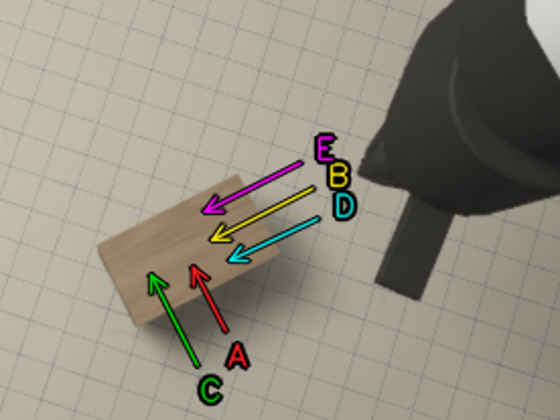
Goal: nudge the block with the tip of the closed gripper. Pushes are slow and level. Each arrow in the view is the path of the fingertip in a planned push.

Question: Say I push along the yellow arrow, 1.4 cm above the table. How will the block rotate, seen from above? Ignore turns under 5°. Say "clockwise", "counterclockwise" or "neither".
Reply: neither
